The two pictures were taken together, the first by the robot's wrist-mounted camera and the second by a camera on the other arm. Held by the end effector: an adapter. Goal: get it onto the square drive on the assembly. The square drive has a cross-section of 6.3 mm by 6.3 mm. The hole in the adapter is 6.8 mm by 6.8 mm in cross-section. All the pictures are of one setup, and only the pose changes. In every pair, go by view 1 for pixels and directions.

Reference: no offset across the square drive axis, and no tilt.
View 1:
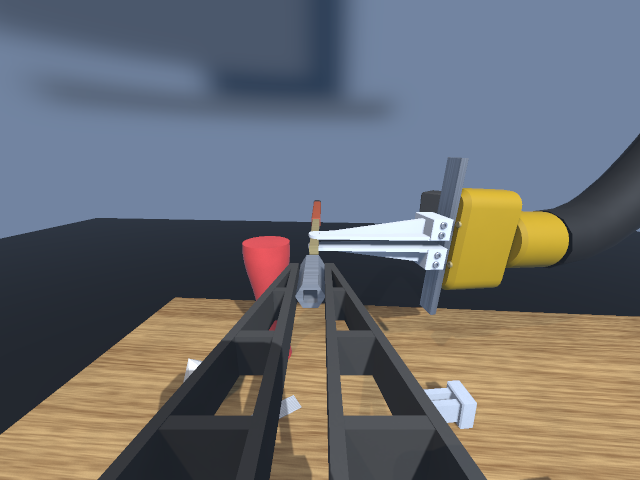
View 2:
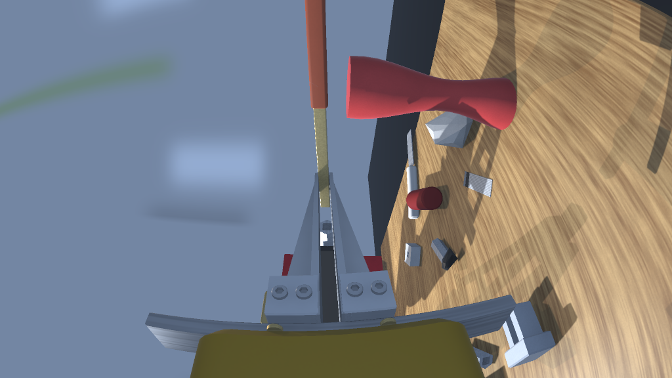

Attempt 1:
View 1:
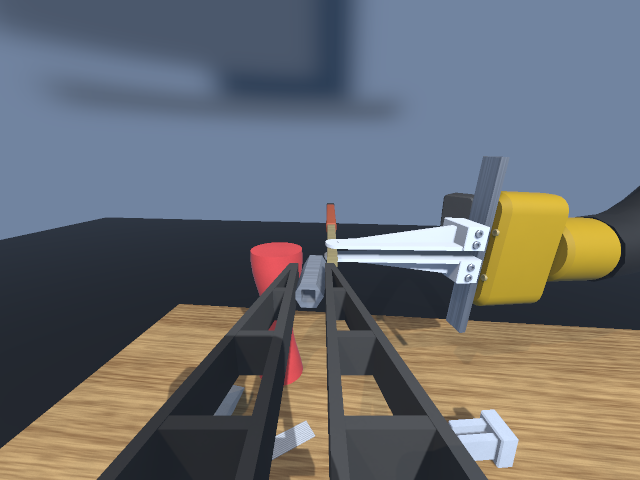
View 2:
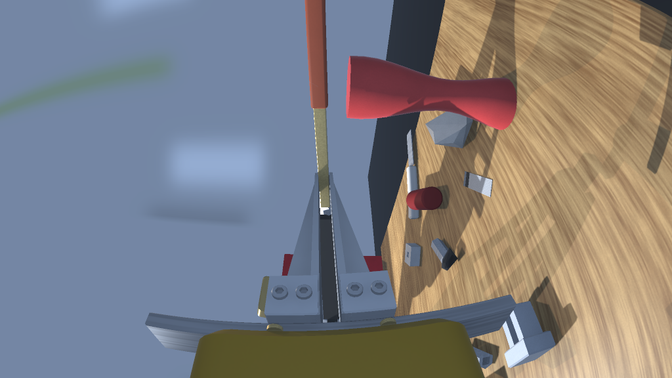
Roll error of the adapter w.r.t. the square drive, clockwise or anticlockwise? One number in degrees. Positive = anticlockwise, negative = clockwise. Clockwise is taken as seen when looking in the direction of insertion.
0
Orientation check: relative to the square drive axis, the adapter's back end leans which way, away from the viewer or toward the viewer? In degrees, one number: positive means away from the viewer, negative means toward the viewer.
0
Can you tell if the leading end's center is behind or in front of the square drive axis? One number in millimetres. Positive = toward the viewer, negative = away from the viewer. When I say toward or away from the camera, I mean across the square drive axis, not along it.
-2.0
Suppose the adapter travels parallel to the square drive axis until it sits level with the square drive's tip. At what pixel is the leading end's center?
[316, 264]
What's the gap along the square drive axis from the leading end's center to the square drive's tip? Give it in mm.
0.5 mm

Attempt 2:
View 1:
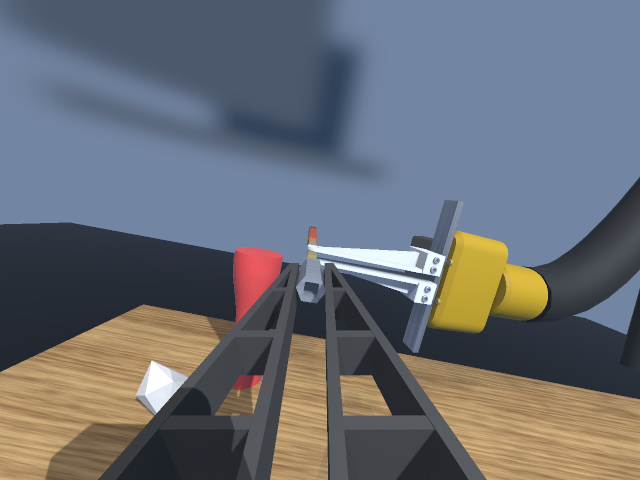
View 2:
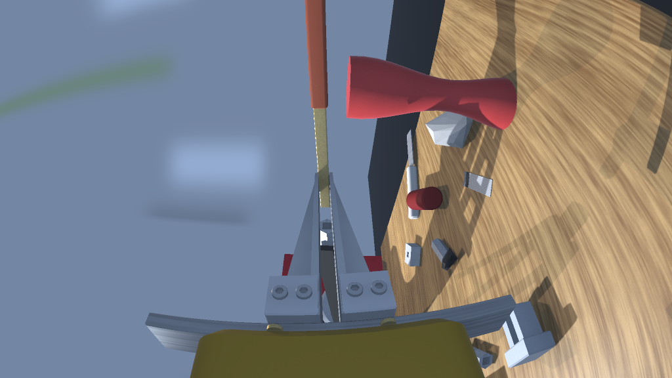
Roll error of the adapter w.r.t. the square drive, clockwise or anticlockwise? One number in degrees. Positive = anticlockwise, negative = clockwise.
0
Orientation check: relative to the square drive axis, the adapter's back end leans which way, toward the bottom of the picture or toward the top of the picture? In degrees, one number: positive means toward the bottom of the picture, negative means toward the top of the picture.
0
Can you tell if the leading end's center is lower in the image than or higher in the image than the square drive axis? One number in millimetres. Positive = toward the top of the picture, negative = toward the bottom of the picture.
-0.1
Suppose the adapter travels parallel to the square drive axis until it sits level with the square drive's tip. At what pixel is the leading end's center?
[311, 259]
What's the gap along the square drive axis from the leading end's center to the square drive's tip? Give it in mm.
23.7 mm

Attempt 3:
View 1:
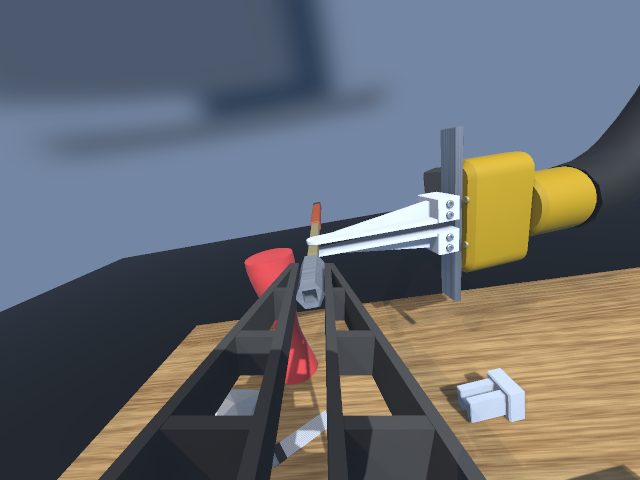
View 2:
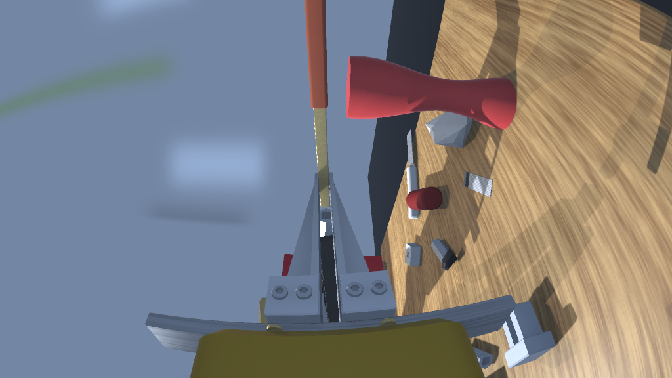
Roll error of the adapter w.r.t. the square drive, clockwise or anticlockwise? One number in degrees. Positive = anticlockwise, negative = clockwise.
0
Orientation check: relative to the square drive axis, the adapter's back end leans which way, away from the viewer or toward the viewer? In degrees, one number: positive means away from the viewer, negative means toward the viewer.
0
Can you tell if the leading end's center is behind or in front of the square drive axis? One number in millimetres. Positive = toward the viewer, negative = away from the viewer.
0.1
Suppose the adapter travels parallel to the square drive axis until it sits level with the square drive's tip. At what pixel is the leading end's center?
[313, 257]
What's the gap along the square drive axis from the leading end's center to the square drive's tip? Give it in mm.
11.4 mm
